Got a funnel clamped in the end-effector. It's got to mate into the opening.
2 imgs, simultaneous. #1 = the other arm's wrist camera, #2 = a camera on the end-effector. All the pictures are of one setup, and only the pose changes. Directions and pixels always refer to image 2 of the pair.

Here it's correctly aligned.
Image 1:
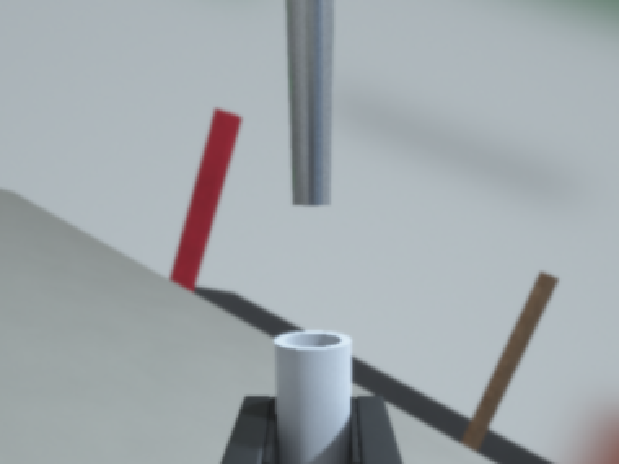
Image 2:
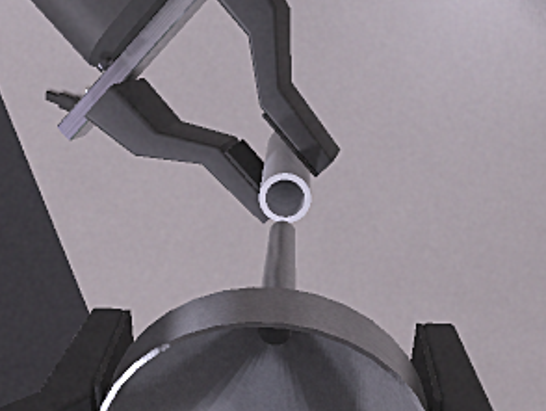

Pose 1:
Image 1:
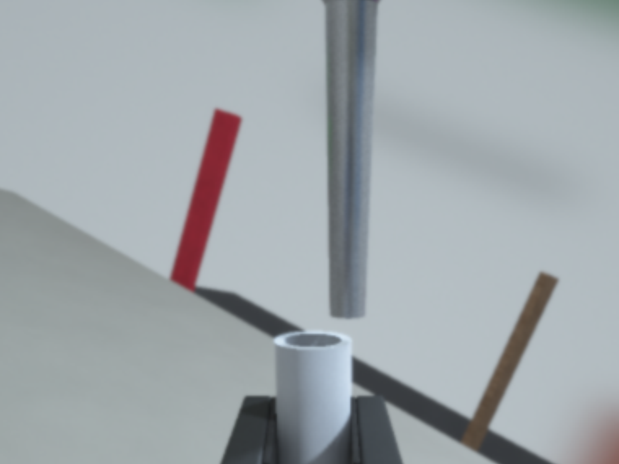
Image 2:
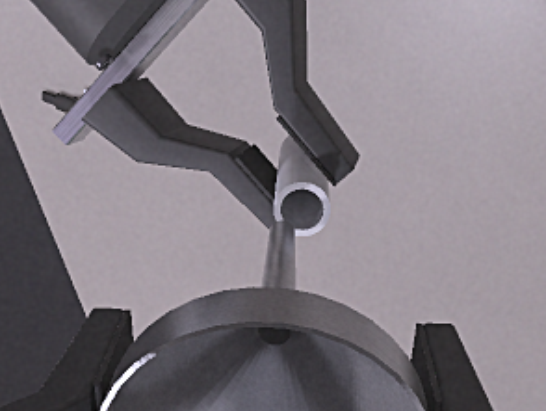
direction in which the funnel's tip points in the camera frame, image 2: [0.02, -0.55, 0.83]
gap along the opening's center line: 4.7 mm

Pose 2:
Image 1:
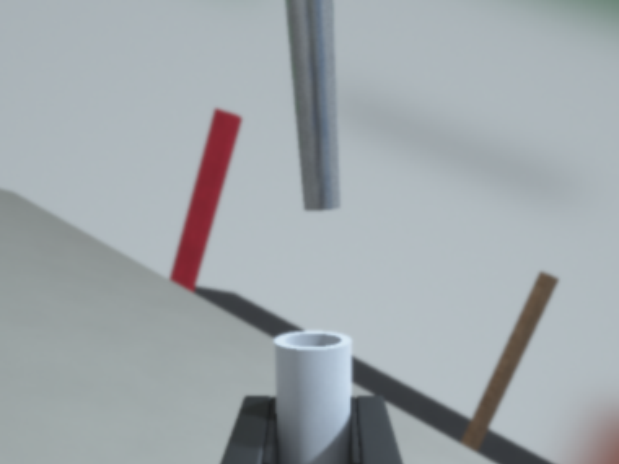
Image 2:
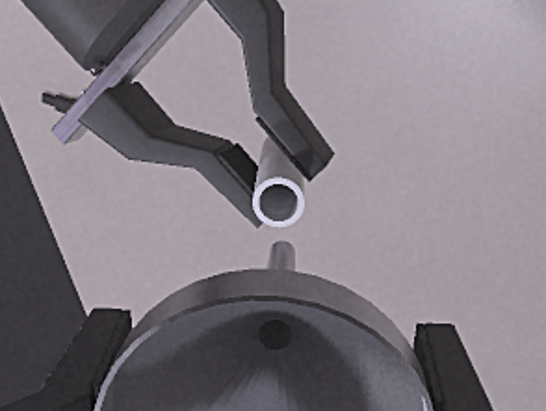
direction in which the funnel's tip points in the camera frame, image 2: [0.01, -0.48, 0.88]
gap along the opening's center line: 23.1 mm

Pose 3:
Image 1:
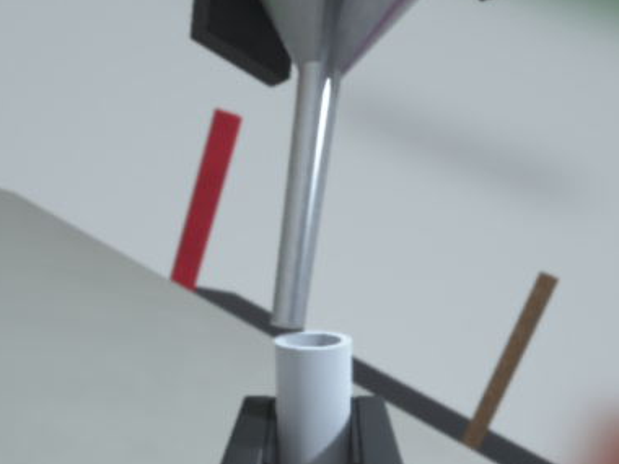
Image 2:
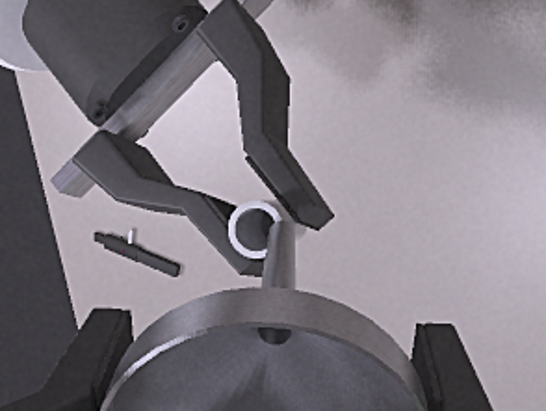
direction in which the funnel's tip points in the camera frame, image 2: [0.02, -0.55, 0.83]
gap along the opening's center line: 1.5 mm

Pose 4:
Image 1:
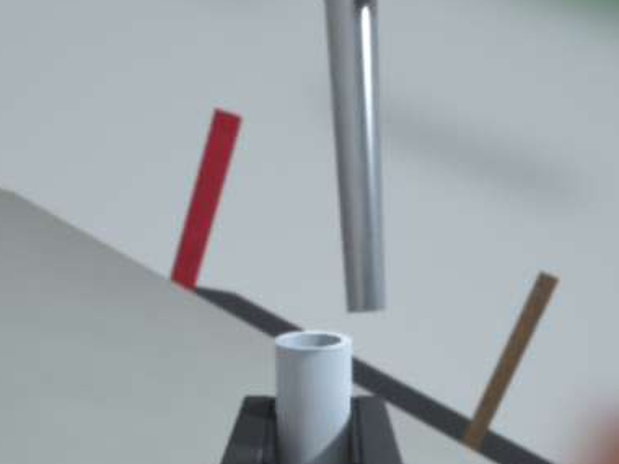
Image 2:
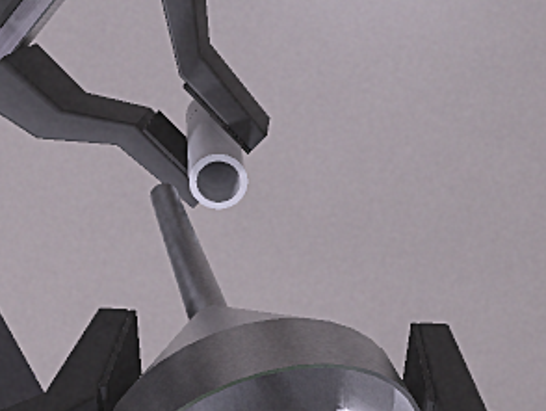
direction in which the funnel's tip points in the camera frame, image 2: [-0.31, -0.67, 0.67]
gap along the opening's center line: 7.2 mm
